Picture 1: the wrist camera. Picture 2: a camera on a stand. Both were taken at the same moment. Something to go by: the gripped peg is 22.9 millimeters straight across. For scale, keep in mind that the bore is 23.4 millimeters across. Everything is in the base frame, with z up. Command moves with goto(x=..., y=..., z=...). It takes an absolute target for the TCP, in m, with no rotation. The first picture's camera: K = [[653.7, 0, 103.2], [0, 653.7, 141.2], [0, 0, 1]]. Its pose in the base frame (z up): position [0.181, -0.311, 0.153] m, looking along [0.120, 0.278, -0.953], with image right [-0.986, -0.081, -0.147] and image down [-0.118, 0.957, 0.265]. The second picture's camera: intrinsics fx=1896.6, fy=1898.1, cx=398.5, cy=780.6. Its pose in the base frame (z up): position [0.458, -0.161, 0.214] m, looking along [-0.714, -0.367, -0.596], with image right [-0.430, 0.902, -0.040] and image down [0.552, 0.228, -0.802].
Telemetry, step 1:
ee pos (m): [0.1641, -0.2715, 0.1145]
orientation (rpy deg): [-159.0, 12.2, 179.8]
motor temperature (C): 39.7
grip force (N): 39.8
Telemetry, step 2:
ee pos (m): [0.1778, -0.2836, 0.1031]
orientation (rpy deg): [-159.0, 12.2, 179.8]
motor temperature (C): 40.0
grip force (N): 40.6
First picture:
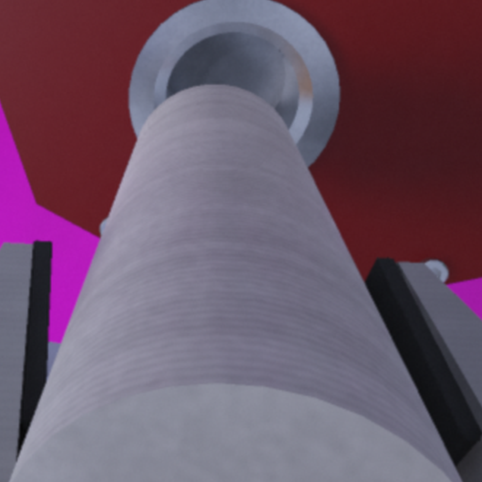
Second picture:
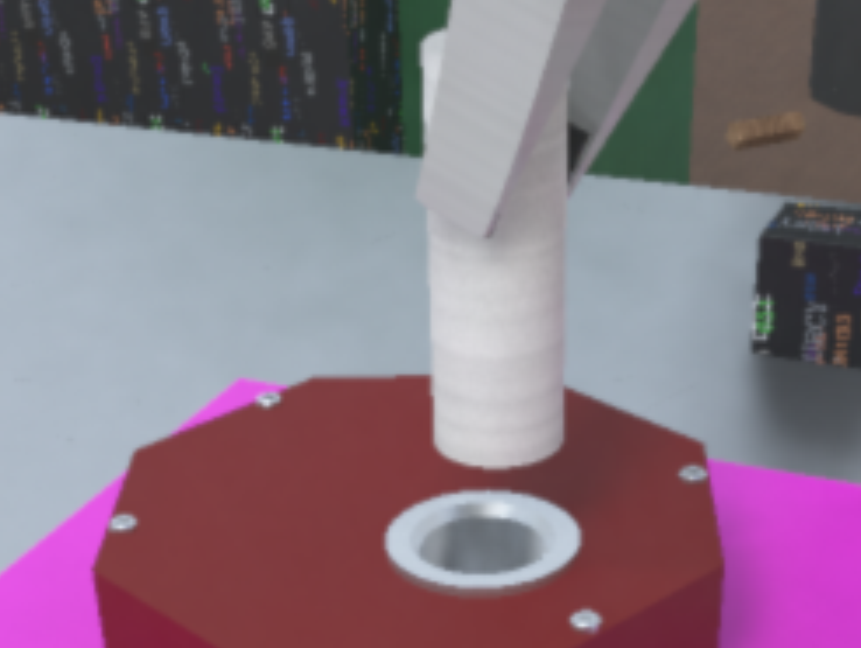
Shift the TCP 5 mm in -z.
goto(x=0.1778, y=-0.2836, z=0.0981)

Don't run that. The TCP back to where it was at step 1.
goto(x=0.1641, y=-0.2715, z=0.1145)

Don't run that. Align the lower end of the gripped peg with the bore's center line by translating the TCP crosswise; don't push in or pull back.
goto(x=0.1749, y=-0.2883, z=0.1031)
